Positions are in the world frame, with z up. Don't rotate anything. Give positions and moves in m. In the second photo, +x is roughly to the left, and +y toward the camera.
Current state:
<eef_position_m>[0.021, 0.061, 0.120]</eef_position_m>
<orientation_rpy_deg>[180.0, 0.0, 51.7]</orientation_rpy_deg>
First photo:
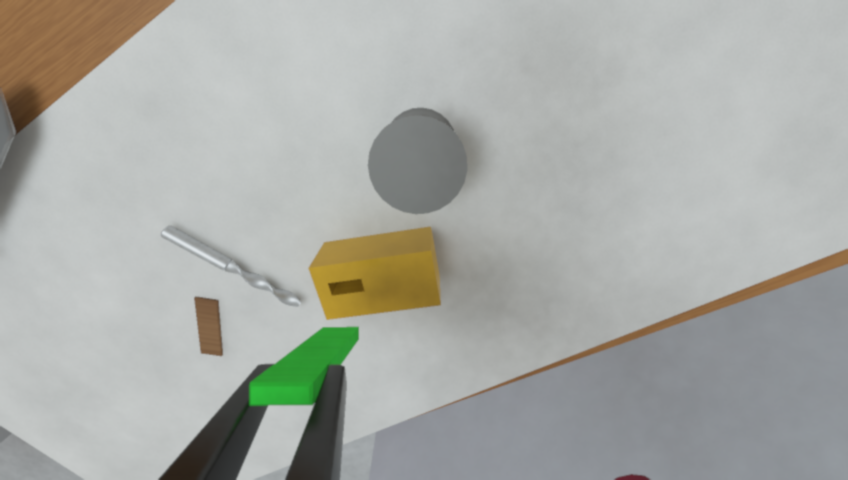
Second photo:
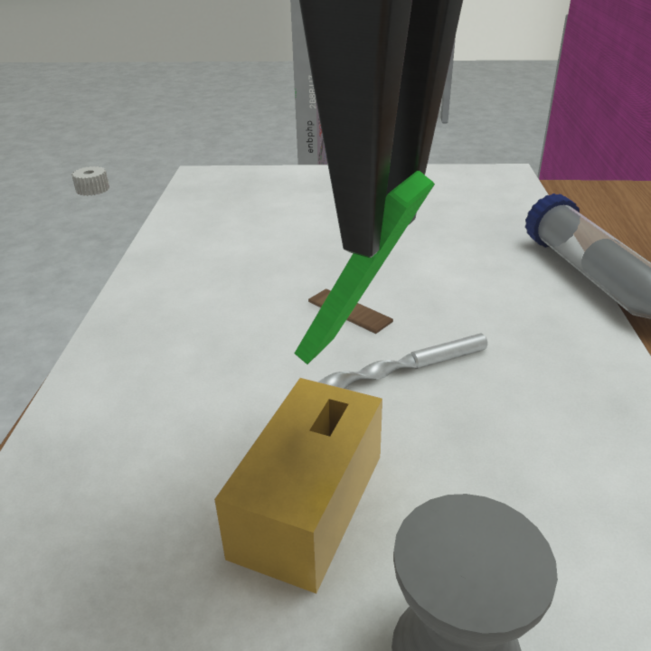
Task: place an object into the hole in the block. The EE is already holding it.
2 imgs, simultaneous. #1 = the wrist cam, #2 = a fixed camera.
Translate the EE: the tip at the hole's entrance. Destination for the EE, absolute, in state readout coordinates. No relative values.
[0.016, 0.059, 0.084]
